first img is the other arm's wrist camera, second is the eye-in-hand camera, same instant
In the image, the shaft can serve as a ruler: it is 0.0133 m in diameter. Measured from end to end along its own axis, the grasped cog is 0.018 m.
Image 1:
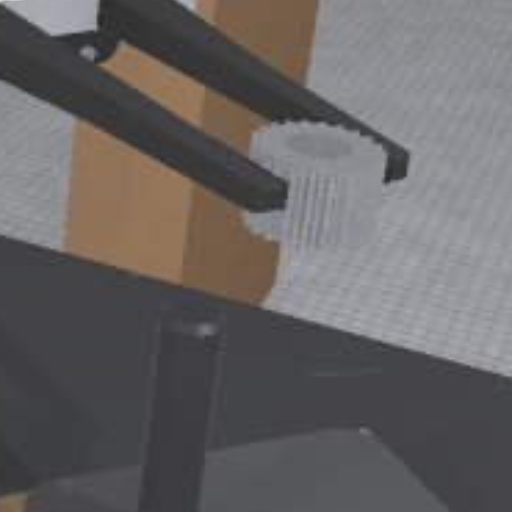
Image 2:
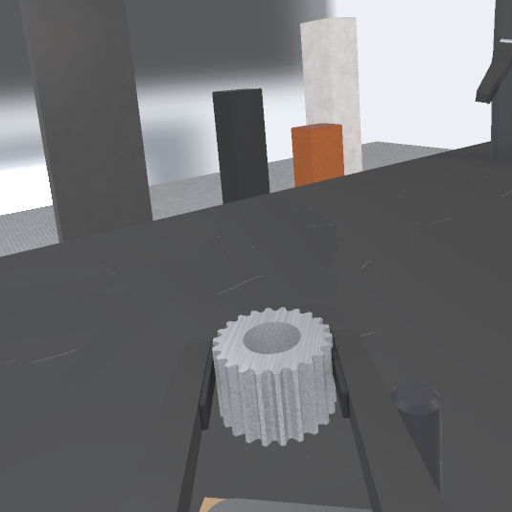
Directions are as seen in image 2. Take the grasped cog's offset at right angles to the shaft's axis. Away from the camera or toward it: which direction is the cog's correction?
Away from the camera.
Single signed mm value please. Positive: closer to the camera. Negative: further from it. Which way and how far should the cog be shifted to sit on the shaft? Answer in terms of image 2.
-14
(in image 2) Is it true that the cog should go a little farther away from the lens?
Yes
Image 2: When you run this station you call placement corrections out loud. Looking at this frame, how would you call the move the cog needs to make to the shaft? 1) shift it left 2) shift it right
2
